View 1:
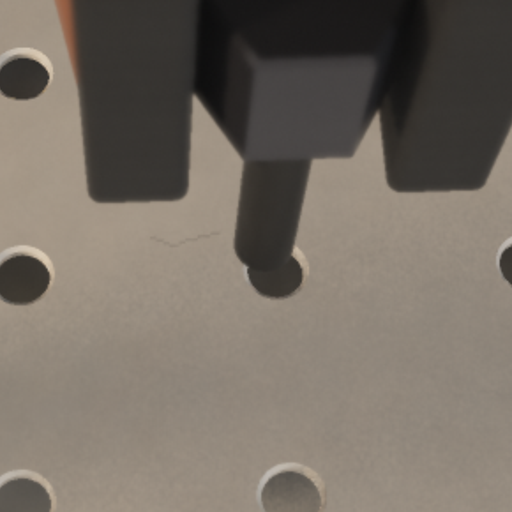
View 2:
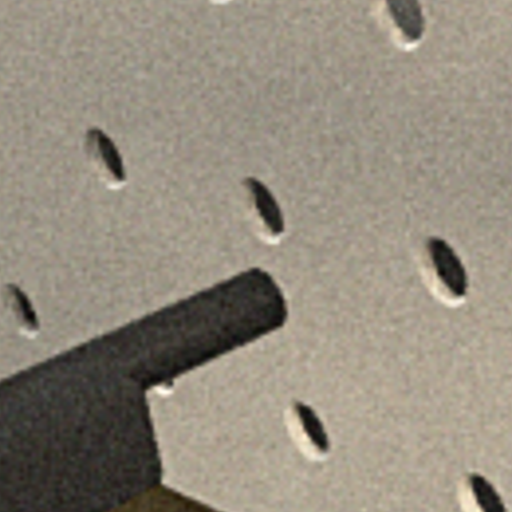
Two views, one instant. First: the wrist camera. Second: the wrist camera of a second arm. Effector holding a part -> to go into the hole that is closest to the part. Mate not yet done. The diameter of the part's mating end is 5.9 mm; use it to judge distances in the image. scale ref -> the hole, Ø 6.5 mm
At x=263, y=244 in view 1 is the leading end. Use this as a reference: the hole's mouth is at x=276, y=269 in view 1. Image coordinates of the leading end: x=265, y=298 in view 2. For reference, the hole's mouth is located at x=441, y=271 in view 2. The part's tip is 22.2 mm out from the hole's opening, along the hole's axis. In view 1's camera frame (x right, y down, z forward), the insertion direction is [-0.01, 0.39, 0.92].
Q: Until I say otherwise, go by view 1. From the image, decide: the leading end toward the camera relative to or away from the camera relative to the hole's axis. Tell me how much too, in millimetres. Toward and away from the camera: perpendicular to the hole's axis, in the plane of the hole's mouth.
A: Toward, 8.1 mm
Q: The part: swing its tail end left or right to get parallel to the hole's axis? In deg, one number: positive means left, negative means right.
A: -0.5
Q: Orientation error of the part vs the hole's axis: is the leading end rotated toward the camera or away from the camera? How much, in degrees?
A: Away, 1.1°
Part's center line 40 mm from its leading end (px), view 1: x=302, y=11
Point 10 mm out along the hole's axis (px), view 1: x=284, y=230
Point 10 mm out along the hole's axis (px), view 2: x=361, y=311
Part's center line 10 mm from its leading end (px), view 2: x=170, y=342
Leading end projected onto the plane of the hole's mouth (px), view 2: x=454, y=209
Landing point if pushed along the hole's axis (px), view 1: x=247, y=330
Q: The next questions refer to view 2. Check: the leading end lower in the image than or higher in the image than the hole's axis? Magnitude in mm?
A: Higher, 4.8 mm
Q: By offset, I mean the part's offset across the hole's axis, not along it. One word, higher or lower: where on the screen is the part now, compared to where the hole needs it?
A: higher
